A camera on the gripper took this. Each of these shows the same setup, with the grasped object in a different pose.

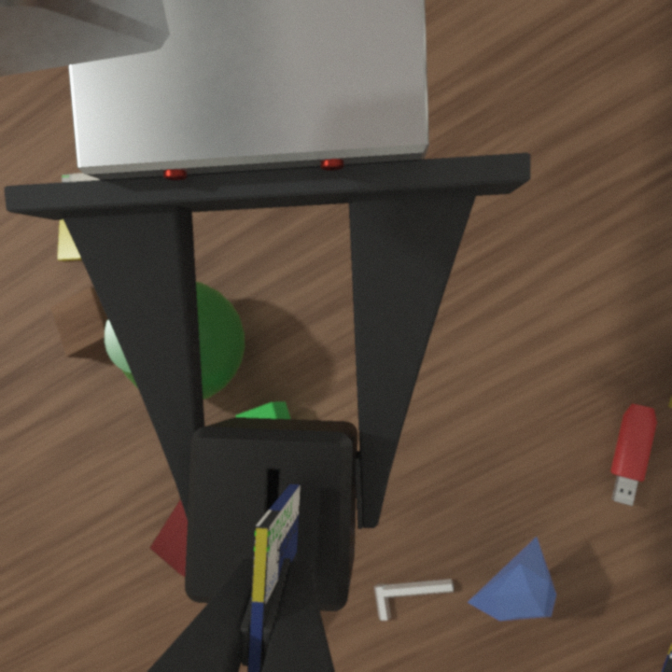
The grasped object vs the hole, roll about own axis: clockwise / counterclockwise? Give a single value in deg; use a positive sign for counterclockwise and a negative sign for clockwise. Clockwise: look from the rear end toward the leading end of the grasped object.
-1.1
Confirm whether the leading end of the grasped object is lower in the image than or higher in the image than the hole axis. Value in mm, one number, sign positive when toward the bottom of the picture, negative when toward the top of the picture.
+2
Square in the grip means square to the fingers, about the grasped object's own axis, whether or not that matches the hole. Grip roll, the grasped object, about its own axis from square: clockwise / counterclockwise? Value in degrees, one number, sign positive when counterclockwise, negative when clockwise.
-1.1
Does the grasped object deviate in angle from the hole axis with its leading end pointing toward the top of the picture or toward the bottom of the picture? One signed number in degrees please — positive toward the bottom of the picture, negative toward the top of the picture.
-0.1
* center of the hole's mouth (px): [271, 528]

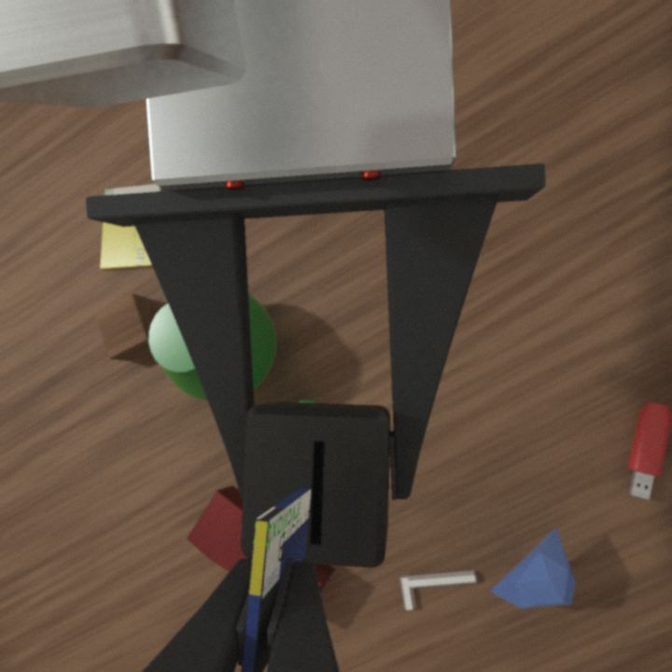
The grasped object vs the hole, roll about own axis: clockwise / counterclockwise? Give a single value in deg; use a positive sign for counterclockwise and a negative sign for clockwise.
-3.0
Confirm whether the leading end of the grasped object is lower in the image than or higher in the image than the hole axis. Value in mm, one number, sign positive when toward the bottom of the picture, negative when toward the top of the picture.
+7
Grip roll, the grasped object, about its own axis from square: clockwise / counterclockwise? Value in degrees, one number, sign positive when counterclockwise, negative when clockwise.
-3.1
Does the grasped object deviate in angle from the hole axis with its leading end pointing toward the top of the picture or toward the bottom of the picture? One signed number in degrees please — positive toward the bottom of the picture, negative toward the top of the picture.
+1.7
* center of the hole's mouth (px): [317, 493]

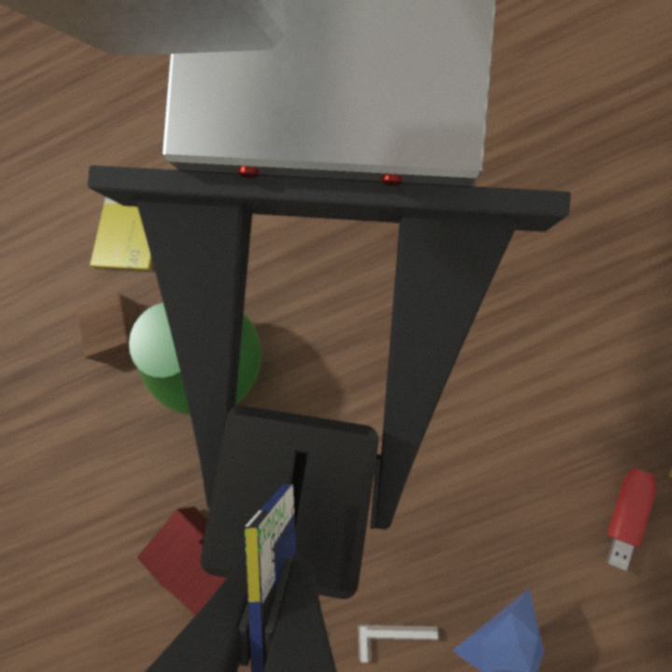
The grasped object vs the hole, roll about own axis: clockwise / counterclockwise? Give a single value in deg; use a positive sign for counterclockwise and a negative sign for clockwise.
+11.6
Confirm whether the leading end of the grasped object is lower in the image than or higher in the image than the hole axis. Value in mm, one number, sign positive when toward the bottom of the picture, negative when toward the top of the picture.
+6
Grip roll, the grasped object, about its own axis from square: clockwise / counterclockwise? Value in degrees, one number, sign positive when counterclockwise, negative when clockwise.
+4.9
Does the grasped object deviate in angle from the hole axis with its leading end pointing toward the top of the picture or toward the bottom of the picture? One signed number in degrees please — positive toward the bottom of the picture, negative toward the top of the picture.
-6.4
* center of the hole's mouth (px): [292, 508]
